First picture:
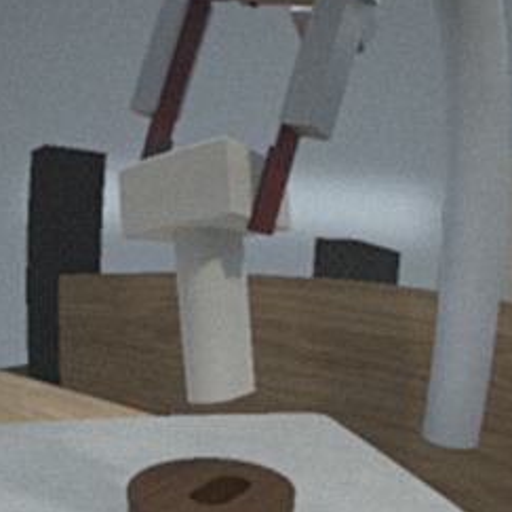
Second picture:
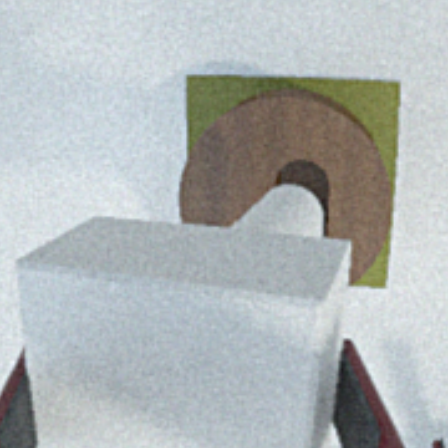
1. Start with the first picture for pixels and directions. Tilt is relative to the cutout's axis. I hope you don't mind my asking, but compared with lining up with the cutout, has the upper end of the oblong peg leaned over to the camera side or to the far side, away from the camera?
Far side
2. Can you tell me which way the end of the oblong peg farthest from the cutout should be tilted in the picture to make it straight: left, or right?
Right
